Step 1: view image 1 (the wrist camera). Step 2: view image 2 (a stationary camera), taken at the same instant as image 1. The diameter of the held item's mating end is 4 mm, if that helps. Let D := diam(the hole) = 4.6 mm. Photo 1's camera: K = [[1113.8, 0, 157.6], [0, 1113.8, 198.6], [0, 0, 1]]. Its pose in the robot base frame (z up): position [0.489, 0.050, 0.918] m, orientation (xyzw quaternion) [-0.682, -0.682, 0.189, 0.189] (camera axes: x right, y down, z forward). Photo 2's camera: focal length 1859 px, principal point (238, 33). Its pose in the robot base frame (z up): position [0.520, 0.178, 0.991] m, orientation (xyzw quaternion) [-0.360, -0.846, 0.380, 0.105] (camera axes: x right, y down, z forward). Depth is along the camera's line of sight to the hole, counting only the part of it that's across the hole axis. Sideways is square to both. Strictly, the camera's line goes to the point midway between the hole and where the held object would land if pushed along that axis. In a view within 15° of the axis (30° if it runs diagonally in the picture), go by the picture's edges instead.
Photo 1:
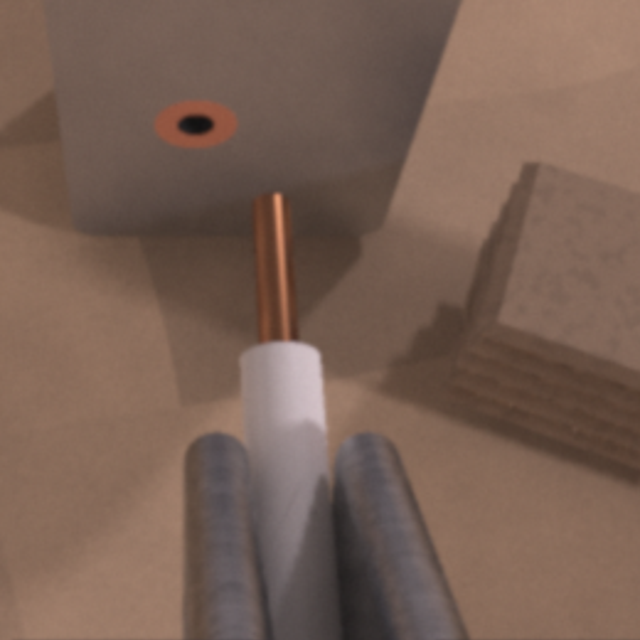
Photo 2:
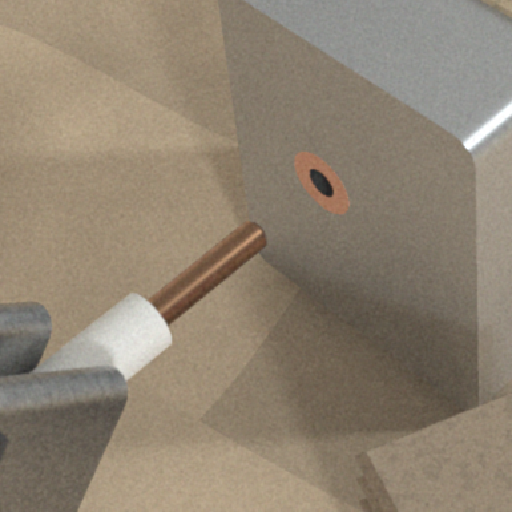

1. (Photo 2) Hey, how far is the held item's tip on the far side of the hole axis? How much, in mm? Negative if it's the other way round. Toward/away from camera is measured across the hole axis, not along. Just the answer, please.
-13.4
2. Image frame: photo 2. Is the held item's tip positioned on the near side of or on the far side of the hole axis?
Near side
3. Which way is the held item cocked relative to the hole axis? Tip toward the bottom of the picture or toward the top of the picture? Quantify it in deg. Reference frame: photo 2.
0 degrees
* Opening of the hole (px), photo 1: (195, 124)
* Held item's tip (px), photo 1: (270, 199)
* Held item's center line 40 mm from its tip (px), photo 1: (294, 593)
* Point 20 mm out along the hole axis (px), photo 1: (198, 270)
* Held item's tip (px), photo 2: (258, 231)
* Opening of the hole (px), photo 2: (321, 182)
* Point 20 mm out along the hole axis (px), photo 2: (212, 271)
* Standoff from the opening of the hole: 17.3 mm
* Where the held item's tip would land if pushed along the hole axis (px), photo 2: (356, 152)
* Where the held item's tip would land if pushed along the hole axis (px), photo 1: (262, 68)
